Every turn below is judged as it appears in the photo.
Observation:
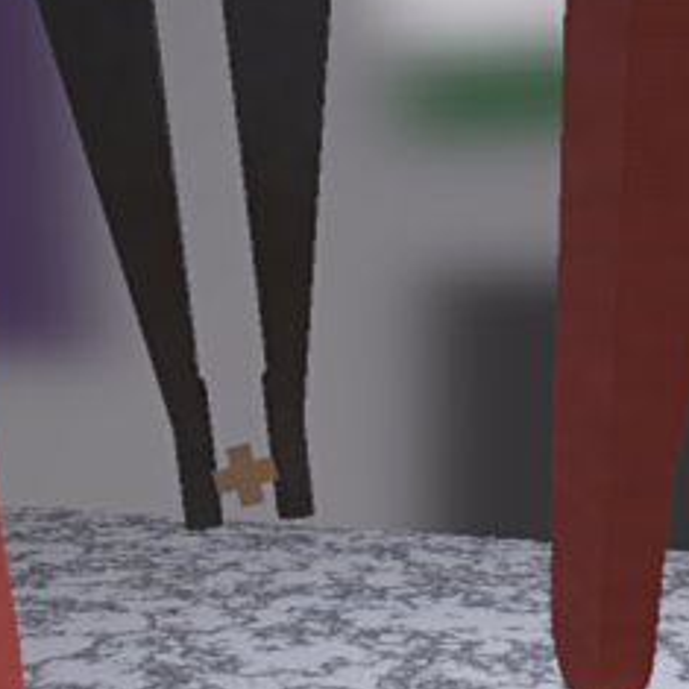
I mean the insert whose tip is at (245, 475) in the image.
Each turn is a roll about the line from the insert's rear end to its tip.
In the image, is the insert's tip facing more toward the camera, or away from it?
toward

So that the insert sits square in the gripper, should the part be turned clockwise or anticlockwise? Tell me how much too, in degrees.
8° clockwise
